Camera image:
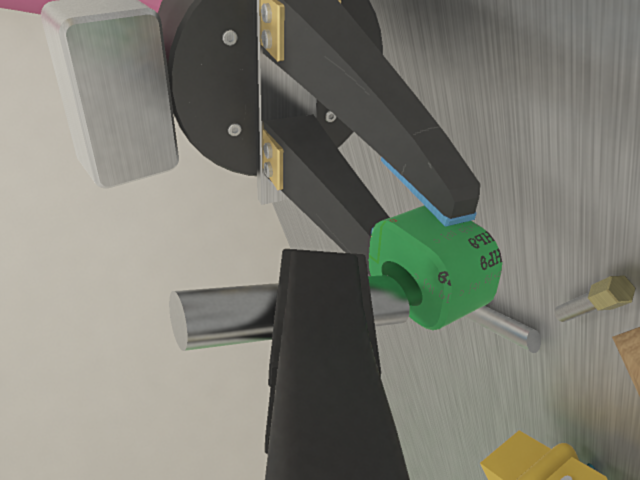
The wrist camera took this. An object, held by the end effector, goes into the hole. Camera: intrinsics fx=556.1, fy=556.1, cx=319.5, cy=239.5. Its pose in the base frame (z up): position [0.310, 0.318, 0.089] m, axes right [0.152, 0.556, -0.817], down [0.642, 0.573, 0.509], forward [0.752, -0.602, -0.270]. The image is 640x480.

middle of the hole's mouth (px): (401, 283)
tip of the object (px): (391, 298)
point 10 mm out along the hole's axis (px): (365, 299)
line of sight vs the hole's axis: 56°
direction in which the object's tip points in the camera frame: [0.88, -0.03, 0.47]
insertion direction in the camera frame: [0.83, -0.30, 0.48]
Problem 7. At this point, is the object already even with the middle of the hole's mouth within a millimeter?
no
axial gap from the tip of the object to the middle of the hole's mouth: 5 mm
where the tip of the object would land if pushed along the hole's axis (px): (409, 290)
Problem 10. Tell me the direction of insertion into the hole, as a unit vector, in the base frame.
[0.29, 0.00, -0.96]
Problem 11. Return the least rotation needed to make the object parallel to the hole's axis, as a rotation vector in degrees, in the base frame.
[-10, 11, -3]
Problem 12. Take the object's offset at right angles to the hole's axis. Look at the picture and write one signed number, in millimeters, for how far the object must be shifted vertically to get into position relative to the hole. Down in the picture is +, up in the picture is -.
-2 mm
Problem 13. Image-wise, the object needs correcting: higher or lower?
Higher
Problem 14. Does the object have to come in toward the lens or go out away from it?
out
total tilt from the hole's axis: 16°
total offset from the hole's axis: 3 mm
